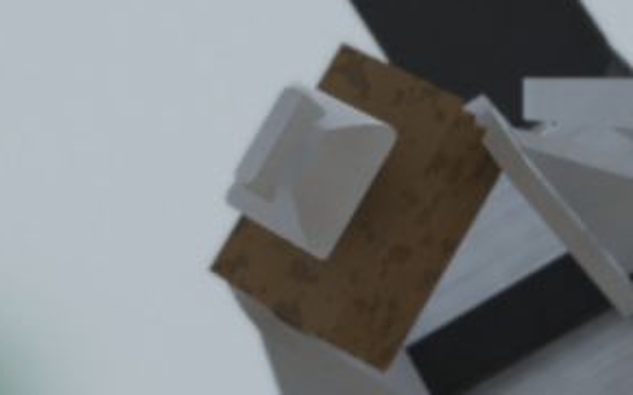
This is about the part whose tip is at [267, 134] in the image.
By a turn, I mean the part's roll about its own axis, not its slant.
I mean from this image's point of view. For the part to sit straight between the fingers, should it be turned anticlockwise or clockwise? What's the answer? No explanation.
clockwise
